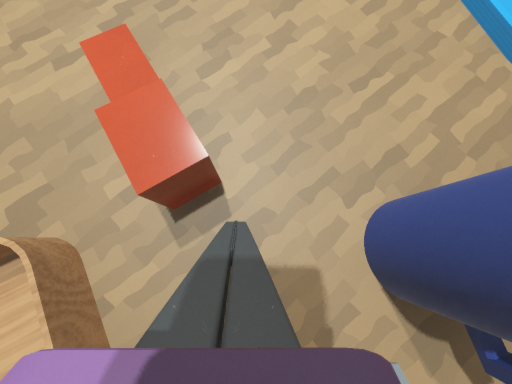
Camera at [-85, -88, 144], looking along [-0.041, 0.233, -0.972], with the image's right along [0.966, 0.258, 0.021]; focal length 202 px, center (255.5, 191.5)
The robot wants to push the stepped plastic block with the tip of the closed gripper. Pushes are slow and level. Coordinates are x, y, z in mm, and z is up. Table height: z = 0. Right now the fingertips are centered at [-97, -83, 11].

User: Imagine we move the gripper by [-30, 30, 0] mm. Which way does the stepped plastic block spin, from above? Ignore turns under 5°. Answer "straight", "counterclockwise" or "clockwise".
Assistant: straight
